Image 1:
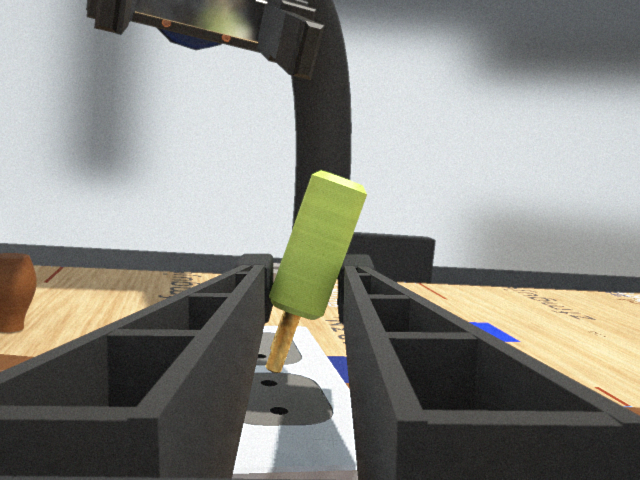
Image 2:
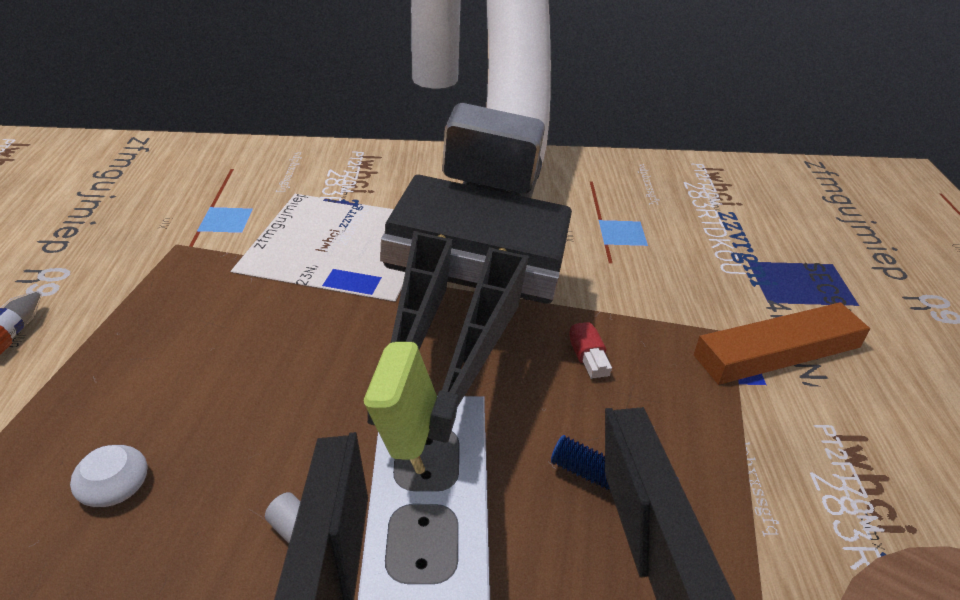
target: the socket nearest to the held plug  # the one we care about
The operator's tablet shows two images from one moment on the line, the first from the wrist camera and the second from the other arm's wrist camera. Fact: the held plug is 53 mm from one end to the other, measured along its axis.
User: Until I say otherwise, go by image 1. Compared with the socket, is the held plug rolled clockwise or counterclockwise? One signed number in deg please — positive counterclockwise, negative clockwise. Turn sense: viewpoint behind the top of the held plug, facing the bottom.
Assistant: -12
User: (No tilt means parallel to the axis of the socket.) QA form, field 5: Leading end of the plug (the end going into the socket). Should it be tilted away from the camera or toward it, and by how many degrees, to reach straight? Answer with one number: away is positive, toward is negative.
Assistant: 3°
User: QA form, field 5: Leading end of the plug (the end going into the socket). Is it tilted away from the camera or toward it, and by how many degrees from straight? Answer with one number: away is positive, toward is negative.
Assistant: -3°
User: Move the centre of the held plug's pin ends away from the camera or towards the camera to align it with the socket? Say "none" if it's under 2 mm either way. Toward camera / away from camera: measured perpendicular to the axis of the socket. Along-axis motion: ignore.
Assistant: towards
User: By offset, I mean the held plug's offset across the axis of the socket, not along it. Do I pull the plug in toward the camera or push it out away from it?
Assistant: Pull it in toward the camera, 4 mm.
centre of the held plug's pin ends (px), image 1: [274, 360]
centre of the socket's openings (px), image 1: [273, 396]
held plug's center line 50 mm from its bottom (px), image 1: [335, 189]
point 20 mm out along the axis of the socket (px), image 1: [279, 324]
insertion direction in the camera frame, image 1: [-0.09, 0.99, 0.13]
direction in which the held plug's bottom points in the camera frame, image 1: [-0.34, 0.94, 0.06]
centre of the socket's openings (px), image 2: [427, 457]
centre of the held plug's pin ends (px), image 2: [426, 452]
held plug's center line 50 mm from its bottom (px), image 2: [392, 375]
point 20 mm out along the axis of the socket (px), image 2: [426, 428]
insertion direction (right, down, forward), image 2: [-0.04, 0.77, 0.64]
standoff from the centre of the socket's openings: 9 mm
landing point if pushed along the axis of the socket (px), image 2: [426, 464]
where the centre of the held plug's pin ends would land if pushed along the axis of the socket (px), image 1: [272, 390]
